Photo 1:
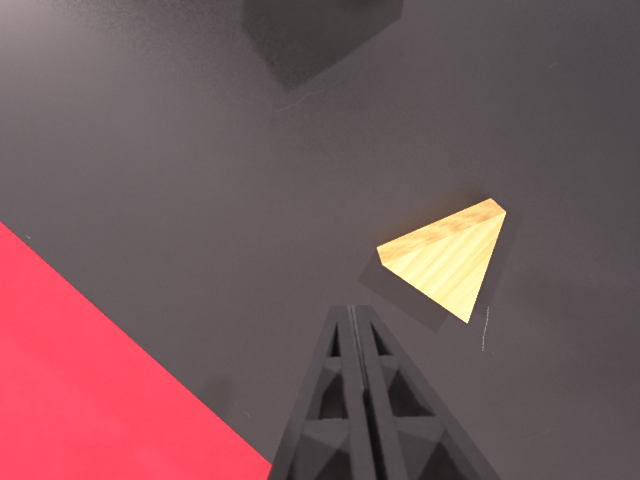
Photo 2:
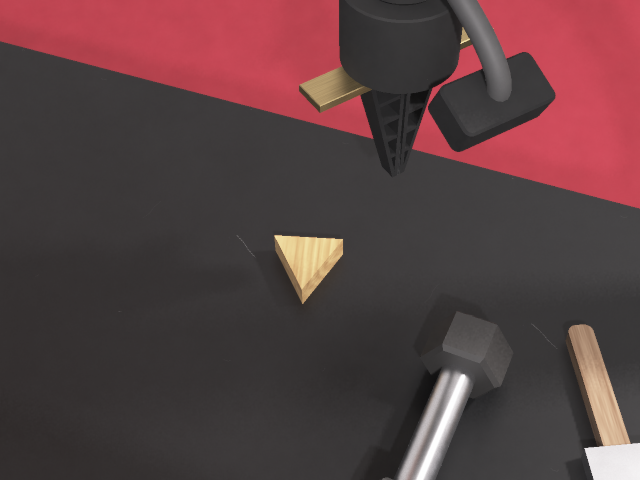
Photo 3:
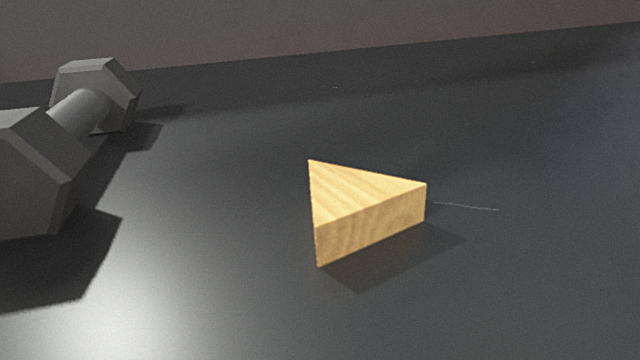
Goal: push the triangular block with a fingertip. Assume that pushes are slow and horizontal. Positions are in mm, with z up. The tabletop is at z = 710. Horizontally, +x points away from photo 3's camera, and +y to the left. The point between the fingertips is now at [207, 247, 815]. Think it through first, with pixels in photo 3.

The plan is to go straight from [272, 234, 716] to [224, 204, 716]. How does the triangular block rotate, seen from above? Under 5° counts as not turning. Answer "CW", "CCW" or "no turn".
Center of mass: [349, 205]
Path: [274, 186] to [338, 243]
Looking along the push, its line passes 17 mm right of the center of mass.
Pushing on the right turns it counterclockwise.
Answer: CCW
